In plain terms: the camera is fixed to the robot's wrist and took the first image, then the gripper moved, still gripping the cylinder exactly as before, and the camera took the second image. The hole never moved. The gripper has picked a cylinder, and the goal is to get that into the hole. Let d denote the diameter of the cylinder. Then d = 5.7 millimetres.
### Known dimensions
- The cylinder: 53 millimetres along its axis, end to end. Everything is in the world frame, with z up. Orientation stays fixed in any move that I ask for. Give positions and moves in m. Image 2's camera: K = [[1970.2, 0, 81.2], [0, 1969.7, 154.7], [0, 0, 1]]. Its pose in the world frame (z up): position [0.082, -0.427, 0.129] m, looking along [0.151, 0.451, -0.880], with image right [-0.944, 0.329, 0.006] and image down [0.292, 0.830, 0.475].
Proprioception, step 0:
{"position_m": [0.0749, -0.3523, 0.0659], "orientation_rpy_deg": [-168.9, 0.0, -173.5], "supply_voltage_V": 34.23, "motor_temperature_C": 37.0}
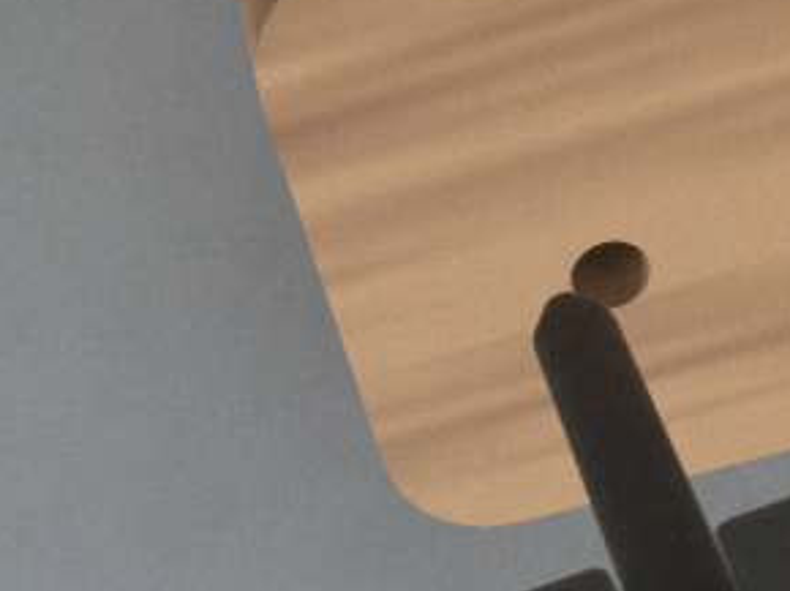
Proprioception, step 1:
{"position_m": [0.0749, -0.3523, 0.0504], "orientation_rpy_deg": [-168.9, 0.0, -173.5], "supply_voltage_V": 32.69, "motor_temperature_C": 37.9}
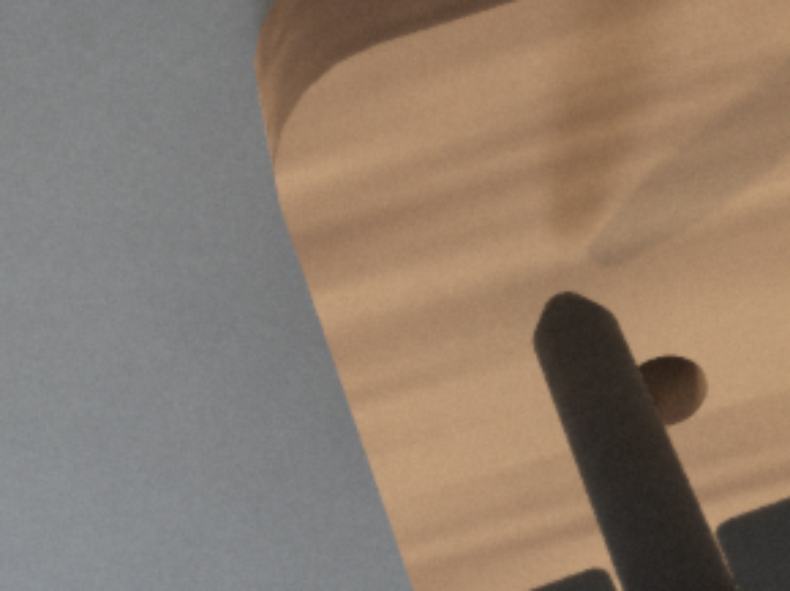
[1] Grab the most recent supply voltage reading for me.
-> 32.69 V
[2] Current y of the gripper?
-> -0.3523 m
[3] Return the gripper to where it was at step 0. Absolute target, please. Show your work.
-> Now at [0.0749, -0.3523, 0.0504]
Move by [0.0000, 0.0000, 0.0155]
x: 0.0749 + 0.0000 = 0.0749
y: -0.3523 + 0.0000 = -0.3523
z: 0.0504 + 0.0155 = 0.0659
Final answer: [0.0749, -0.3523, 0.0659]
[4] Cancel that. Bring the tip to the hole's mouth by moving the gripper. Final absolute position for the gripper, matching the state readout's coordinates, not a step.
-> [0.0697, -0.3416, 0.0479]
